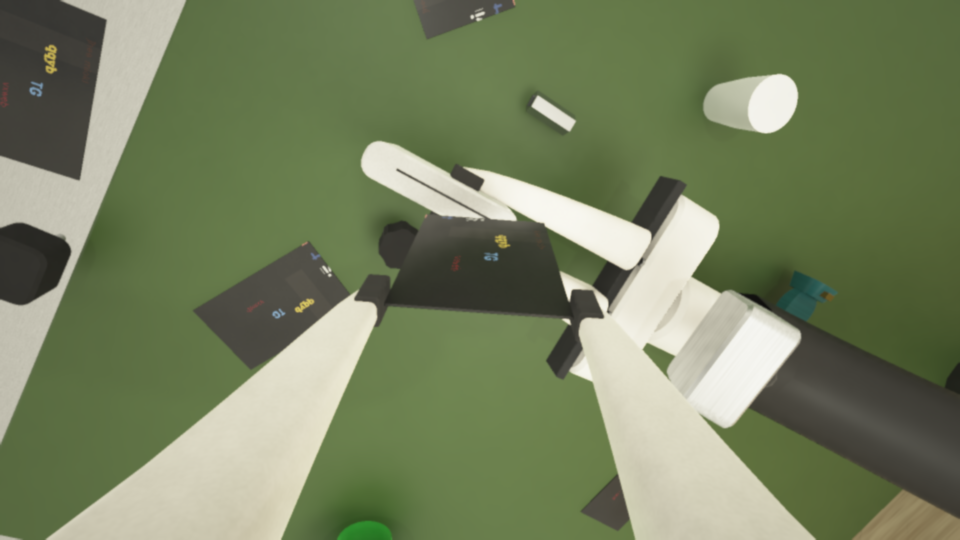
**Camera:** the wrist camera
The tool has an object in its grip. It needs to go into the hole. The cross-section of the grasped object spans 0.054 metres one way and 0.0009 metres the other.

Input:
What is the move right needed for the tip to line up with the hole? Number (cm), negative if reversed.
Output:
-1.62
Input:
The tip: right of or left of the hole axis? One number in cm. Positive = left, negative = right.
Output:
-1.62
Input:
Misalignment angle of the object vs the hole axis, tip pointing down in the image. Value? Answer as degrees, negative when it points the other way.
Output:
-10
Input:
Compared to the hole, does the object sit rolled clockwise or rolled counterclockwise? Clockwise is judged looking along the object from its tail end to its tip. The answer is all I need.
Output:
counterclockwise
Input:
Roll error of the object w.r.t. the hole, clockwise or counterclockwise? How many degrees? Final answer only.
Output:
25° counterclockwise
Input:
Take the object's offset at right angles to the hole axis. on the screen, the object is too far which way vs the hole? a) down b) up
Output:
a
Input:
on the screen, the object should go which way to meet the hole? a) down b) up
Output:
b
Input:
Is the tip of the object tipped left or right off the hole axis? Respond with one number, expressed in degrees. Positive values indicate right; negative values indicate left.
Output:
3
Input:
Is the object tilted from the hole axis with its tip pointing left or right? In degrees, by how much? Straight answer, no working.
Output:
3° right
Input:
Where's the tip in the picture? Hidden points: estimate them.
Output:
(485, 219)
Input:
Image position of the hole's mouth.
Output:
(449, 198)
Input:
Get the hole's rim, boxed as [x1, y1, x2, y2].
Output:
[397, 169, 499, 226]
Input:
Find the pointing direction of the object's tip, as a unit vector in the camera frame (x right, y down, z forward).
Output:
[0.03, -0.41, 0.91]
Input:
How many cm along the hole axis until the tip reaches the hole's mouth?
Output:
Hard to tell when looking along the axis: about 0.10 to 2.30 cm. A side view would help.
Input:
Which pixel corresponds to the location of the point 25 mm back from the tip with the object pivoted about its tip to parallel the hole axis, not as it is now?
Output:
(487, 227)
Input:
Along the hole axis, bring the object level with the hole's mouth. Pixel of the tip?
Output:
(484, 218)
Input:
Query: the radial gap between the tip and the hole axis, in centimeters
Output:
1.87
